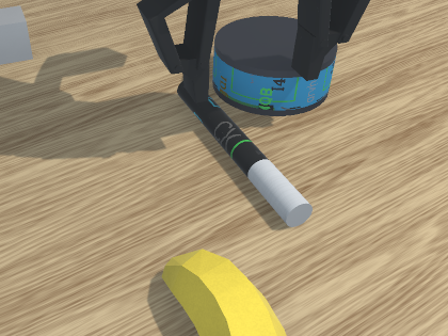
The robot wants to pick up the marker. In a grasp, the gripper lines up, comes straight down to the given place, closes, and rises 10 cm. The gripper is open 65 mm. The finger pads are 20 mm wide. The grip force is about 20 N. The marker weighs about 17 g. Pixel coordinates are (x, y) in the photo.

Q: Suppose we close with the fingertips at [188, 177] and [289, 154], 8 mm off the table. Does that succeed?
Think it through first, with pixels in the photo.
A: Way in: clear.
The fingers overlap it by 8 mm from their tips.
Width at the pads: 15 mm
Once gripped, the pads press on it head-on.
Weight: about 17 g
Center of mass: [235, 142], 24 mm horizontally from the middle of where it's gripped
The pads can hold that.
Answer: Yes
